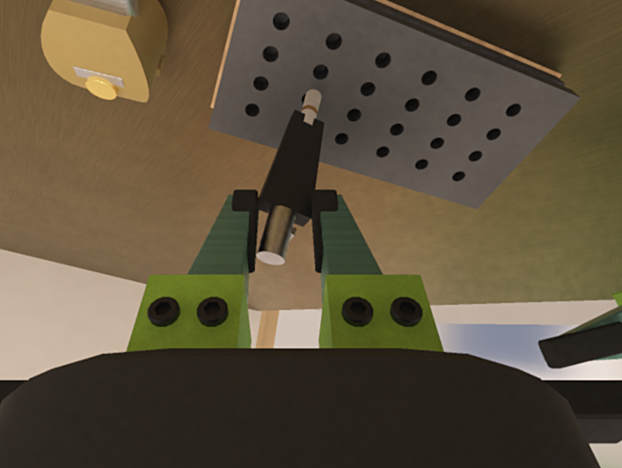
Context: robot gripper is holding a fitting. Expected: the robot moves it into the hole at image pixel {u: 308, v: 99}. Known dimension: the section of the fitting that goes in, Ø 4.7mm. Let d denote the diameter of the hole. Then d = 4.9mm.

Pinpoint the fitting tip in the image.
(313, 95)

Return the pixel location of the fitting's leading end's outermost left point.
(306, 94)

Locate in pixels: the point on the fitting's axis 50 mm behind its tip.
(276, 237)

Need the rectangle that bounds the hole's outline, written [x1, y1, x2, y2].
[301, 93, 316, 106]

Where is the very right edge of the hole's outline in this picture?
(316, 98)

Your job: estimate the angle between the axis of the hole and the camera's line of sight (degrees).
27.2°

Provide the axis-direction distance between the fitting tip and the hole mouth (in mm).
12.2 mm

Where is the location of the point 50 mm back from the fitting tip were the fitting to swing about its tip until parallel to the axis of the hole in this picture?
(326, 204)

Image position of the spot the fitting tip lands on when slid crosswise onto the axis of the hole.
(310, 118)

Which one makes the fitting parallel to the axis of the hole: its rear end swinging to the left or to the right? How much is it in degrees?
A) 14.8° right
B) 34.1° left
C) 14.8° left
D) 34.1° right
A

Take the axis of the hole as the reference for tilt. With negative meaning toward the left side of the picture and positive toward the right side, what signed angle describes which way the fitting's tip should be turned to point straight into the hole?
-14.8°

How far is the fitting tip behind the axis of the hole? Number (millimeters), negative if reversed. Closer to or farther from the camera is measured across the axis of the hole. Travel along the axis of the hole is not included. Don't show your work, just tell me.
-7.6

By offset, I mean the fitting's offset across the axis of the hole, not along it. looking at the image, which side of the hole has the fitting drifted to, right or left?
right

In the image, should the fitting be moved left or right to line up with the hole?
Left

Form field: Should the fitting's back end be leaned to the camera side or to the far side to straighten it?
The back end should be leaned 14.4° to the camera side.

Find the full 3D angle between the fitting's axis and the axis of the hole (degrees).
20.5°
